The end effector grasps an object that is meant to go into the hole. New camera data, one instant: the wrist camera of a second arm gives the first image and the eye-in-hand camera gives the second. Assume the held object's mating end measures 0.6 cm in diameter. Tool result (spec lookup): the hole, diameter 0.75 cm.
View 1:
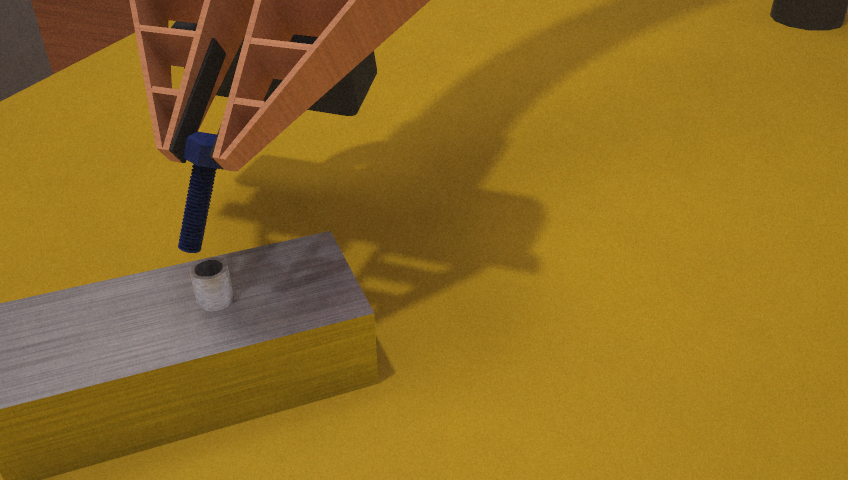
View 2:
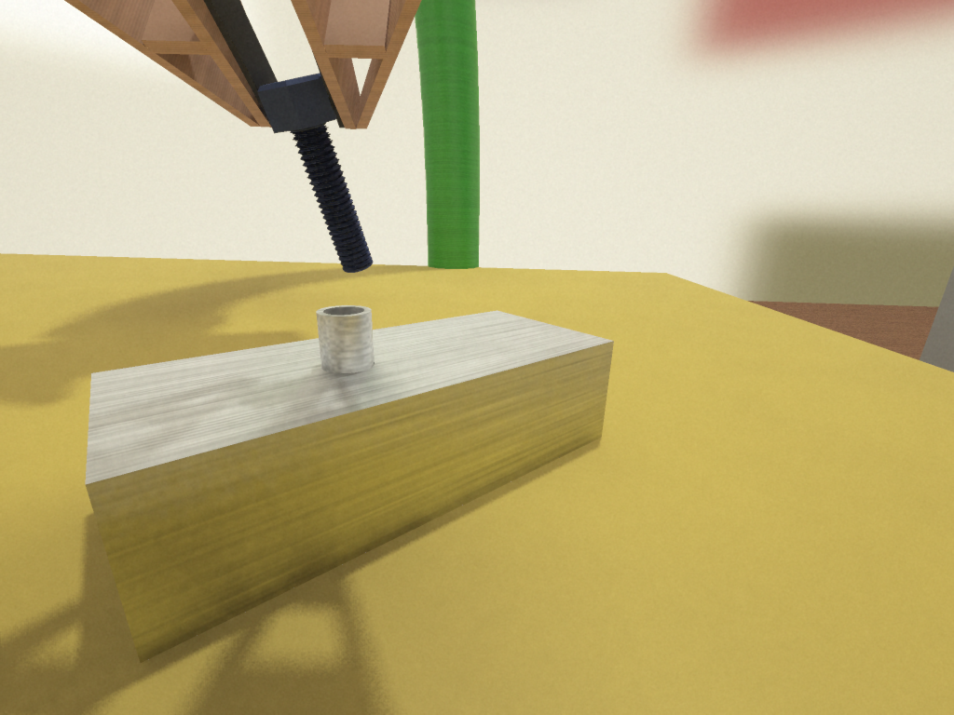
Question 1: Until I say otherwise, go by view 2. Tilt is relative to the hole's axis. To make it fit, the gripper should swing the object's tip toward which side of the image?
Left

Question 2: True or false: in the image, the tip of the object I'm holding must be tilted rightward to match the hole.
False

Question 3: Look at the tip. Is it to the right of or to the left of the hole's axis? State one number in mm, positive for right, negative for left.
3

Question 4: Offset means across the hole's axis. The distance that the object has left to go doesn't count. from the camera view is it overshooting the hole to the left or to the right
to the right

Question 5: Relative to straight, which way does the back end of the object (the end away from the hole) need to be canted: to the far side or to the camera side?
Far side

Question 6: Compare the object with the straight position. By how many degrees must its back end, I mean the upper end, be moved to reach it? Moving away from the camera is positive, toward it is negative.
+15°

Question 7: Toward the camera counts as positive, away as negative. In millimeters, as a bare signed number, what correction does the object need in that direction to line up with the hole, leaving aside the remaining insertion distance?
2

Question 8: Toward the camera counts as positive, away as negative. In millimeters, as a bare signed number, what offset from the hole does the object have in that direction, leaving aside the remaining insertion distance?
-2
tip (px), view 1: (189, 248)
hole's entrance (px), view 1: (208, 268)
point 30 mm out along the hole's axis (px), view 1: (188, 169)
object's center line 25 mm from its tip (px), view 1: (206, 157)
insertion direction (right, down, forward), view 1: [0.01, 0.82, 0.58]
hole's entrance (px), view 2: (344, 310)
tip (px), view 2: (358, 266)
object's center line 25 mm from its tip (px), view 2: (304, 117)
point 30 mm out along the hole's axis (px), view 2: (330, 131)
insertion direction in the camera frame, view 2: [-0.02, 0.95, 0.32]
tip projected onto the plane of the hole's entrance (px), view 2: (361, 307)
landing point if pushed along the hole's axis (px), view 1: (194, 273)

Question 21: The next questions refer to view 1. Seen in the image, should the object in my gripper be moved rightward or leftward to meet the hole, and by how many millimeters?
Rightward, 4 mm

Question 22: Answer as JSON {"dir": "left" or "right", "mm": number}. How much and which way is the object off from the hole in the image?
{"dir": "left", "mm": 4}
